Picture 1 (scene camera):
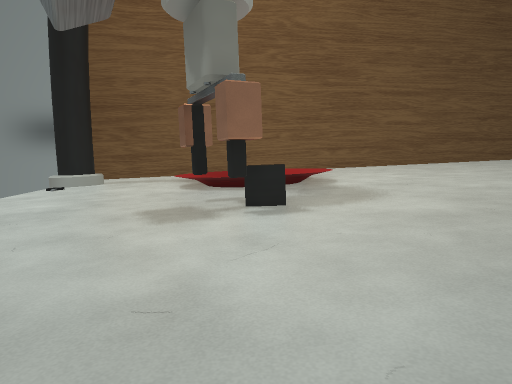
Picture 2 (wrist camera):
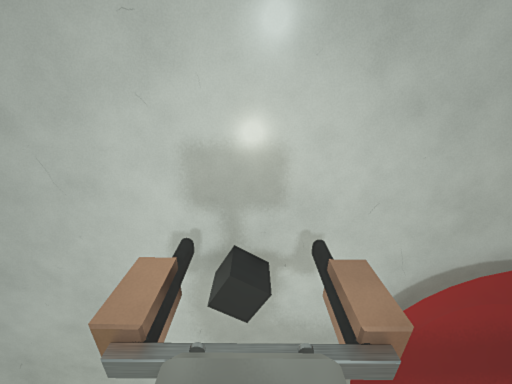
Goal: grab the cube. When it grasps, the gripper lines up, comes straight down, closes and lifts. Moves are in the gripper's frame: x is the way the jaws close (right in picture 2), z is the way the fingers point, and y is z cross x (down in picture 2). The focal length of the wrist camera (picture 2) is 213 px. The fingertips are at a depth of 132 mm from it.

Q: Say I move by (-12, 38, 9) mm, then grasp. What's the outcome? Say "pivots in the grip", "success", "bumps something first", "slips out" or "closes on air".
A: success
